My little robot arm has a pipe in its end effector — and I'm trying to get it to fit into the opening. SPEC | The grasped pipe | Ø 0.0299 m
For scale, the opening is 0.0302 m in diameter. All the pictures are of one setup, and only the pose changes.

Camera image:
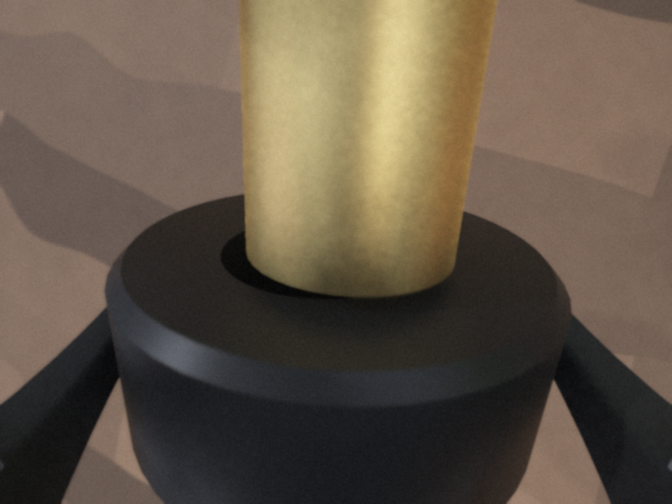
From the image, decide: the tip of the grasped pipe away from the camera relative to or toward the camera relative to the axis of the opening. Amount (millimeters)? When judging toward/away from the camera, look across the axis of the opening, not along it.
toward, 3.9 mm

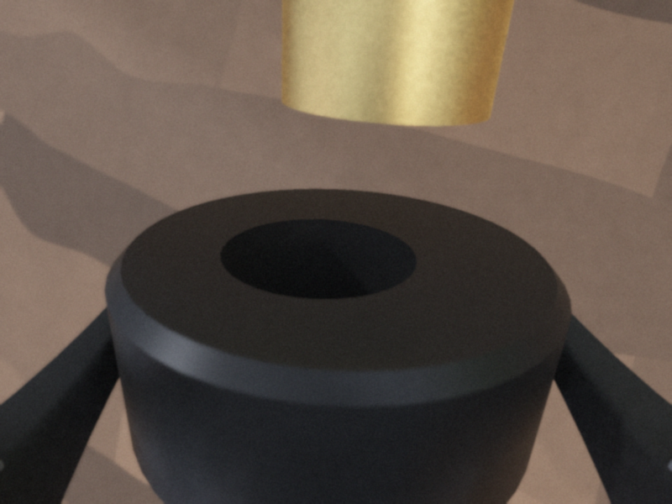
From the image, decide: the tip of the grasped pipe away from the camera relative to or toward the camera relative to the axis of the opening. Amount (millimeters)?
away, 4.6 mm

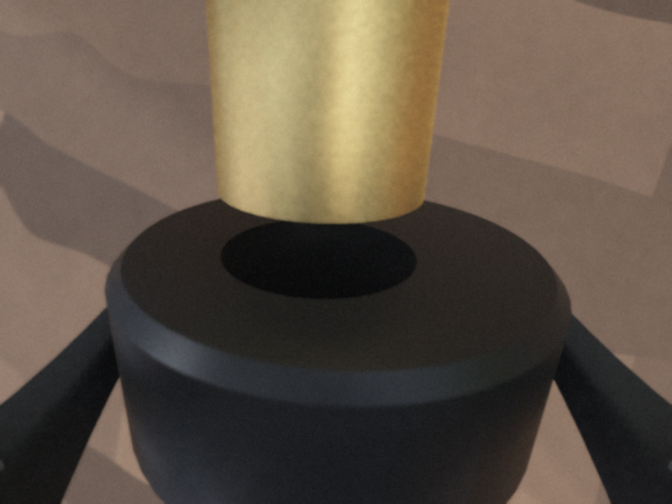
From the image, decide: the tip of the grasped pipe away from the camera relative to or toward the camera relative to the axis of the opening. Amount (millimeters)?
0.0 mm

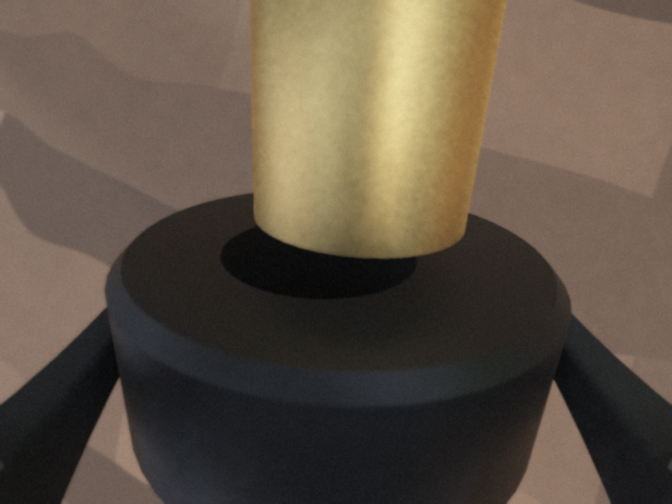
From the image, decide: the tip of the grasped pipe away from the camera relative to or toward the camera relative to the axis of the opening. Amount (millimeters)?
toward, 2.7 mm

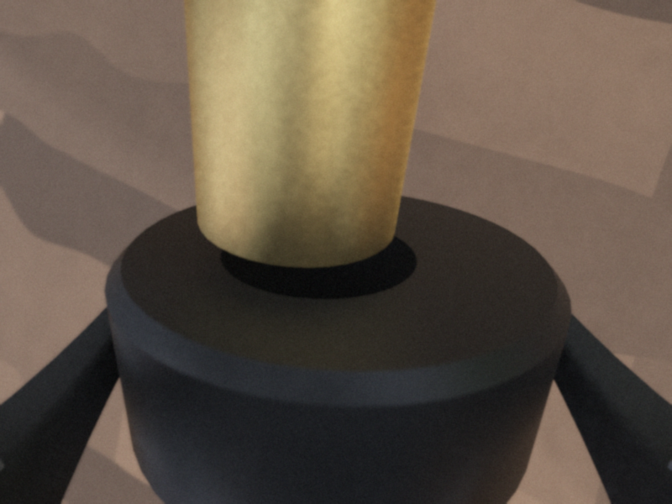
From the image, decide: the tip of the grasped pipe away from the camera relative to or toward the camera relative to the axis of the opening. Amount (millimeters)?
away, 1.4 mm
